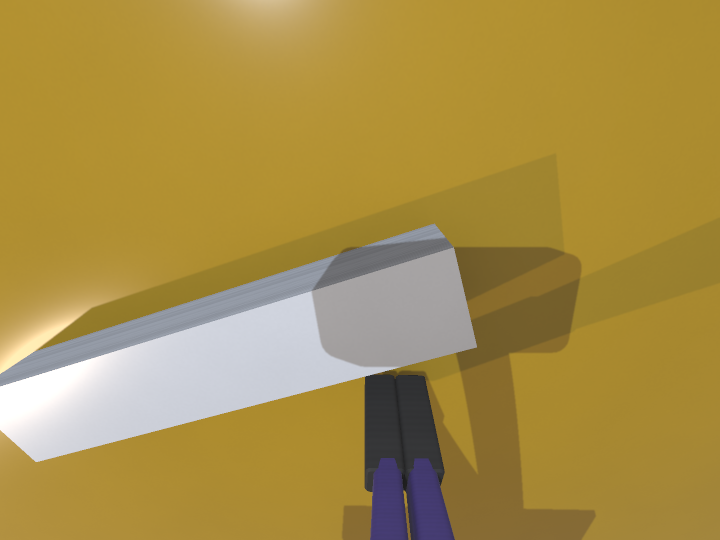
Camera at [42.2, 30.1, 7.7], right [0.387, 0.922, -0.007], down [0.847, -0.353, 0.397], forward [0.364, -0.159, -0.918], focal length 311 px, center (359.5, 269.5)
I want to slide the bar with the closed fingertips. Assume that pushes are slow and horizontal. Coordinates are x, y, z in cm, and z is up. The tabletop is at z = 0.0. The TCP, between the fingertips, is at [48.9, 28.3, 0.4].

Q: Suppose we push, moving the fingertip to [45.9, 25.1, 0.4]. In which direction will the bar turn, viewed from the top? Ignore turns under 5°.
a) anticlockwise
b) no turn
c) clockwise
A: a

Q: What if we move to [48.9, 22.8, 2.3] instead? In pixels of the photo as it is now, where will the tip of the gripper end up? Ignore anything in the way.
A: [212, 495]
